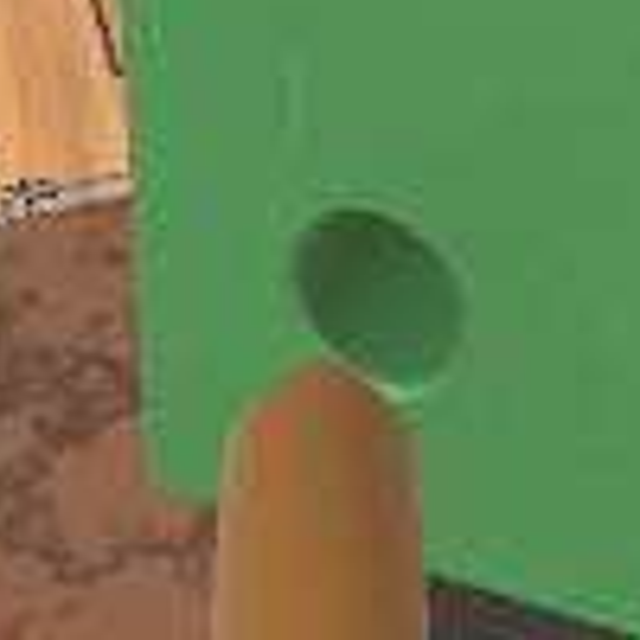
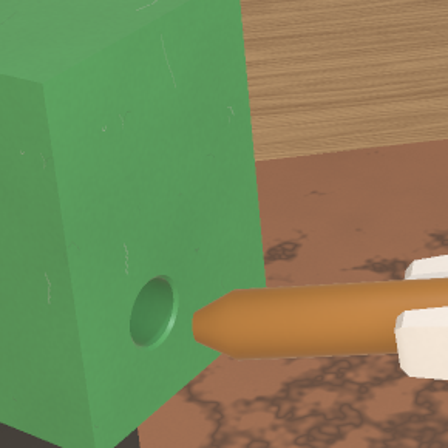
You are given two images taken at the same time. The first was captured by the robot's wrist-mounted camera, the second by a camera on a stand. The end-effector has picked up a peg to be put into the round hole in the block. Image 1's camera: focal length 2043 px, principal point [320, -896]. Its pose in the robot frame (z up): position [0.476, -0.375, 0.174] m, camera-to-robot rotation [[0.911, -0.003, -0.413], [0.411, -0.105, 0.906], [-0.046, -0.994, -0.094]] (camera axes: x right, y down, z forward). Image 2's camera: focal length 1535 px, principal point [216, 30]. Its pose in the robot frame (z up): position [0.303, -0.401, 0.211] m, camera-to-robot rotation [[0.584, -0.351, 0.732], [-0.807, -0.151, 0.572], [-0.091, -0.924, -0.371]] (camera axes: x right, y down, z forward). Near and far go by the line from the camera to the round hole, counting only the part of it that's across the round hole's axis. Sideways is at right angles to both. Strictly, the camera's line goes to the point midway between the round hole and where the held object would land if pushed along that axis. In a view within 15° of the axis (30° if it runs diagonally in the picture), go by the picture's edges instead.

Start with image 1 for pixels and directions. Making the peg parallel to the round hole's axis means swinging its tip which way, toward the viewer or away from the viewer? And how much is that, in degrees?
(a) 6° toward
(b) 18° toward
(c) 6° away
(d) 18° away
b
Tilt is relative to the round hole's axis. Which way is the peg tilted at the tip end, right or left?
Left
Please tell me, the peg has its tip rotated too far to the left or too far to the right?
Too far to the left.
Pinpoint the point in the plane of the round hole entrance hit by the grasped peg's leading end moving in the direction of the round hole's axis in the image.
[375, 303]
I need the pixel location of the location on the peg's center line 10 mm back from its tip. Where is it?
[319, 537]
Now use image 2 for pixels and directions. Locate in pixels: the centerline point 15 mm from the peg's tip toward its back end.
[309, 321]
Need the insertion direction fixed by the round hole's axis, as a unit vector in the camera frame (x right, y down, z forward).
[-0.81, -0.15, 0.57]
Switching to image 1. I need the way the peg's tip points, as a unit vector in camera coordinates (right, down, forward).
[0.00, 0.00, 1.00]
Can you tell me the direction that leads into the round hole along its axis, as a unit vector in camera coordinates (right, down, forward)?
[0.41, -0.10, 0.91]
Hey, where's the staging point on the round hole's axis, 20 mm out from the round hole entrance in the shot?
[197, 598]
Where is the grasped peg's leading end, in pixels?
[319, 394]
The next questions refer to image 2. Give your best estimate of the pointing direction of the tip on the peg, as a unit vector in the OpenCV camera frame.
[-0.96, 0.10, 0.25]
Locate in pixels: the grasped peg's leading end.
[196, 326]
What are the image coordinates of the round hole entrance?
[154, 313]
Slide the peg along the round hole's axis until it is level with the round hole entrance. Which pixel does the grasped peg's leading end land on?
[154, 312]
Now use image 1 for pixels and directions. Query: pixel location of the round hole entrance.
[376, 304]
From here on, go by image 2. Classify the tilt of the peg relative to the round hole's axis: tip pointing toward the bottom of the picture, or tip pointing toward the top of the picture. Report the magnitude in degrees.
20° down
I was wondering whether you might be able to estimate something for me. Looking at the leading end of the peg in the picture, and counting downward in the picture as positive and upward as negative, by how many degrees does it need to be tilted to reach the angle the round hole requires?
-20°
